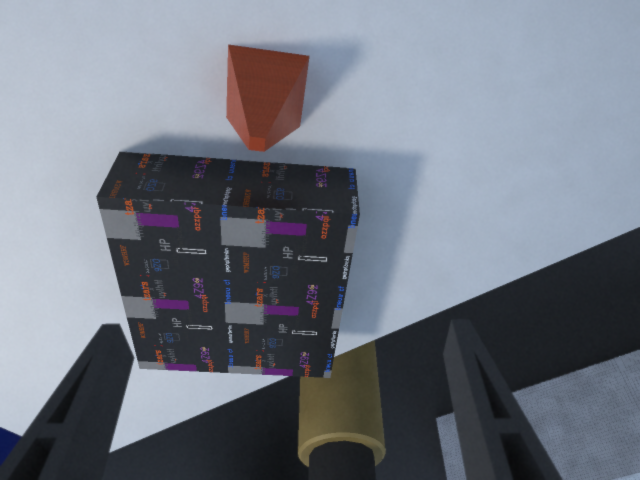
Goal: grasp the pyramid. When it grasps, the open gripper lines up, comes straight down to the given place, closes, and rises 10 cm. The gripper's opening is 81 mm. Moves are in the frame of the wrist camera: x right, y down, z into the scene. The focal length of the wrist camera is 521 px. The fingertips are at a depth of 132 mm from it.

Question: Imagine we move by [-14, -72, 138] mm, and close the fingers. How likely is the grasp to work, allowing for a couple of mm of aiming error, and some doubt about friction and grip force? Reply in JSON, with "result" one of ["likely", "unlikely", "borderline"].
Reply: {"result": "unlikely"}

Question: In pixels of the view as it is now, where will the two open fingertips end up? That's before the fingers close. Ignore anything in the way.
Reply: [198, 150] and [355, 147]
